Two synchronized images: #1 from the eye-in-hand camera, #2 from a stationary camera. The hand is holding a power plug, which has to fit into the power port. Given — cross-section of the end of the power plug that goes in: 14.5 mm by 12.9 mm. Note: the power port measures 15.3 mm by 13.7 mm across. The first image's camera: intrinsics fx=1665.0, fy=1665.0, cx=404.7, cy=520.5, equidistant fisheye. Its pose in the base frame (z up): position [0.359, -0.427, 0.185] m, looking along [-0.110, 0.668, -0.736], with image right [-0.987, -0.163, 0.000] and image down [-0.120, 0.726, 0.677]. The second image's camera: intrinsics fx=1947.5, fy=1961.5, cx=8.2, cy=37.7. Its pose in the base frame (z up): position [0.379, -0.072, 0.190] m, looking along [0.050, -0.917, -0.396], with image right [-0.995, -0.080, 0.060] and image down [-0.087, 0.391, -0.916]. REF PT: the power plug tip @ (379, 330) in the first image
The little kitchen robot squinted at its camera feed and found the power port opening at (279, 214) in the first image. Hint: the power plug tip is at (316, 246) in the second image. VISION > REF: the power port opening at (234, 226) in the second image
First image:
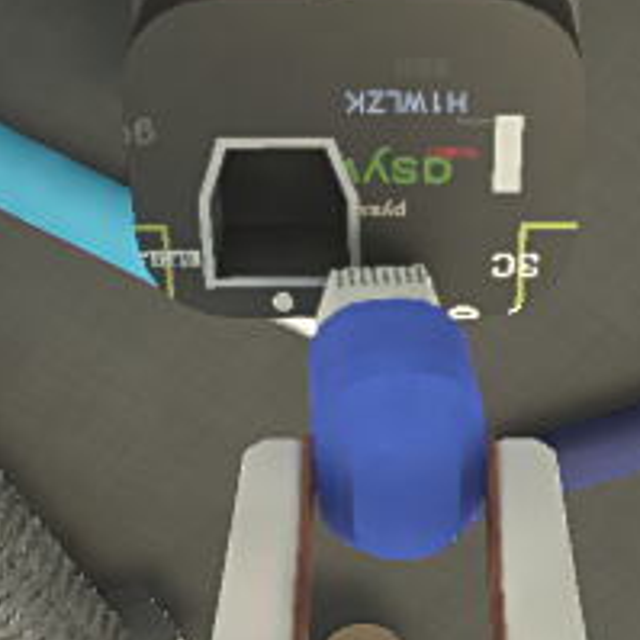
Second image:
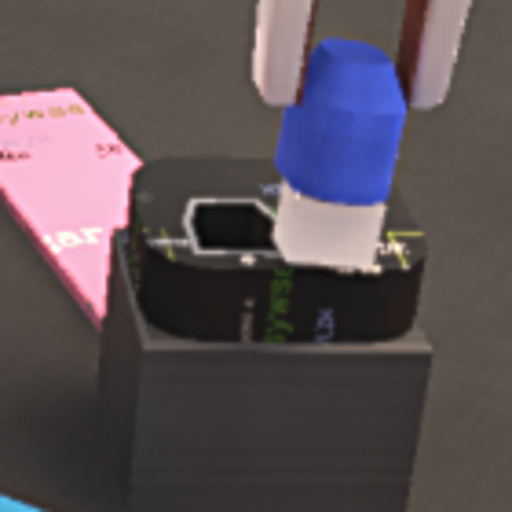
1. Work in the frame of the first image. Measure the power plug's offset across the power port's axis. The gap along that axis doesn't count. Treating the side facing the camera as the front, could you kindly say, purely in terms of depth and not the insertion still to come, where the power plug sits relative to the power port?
Behind it
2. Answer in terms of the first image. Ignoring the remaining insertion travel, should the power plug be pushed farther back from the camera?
No.
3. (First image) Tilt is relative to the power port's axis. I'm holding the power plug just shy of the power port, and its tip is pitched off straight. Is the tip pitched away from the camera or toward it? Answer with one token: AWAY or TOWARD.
AWAY
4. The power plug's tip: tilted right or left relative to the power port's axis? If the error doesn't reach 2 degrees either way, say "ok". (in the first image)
left
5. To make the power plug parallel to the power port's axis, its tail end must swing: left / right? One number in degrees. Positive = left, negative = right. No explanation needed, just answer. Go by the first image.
5
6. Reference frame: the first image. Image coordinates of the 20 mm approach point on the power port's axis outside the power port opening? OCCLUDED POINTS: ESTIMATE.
(265, 334)
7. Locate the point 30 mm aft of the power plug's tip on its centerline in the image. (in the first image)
(406, 502)
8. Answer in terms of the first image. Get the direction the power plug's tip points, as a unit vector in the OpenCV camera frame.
[-0.09, -0.59, 0.81]
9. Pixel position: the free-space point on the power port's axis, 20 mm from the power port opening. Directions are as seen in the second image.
(249, 109)
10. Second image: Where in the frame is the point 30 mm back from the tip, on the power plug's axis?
(355, 54)
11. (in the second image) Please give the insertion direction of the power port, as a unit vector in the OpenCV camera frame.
[-0.06, 0.92, 0.40]
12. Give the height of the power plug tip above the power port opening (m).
0.003 m
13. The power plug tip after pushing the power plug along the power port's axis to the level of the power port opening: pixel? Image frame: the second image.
(314, 266)
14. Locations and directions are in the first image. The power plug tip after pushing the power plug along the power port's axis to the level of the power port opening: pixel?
(379, 311)
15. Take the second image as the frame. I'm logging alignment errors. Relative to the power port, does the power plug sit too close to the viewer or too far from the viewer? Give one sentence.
It sits too close to the viewer.
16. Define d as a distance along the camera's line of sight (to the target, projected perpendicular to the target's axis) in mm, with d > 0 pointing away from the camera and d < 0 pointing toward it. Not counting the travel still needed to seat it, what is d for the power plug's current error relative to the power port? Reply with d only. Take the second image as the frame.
-9
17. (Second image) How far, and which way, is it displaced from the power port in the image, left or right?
13 mm right
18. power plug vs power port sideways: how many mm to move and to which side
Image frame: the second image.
13 mm, left
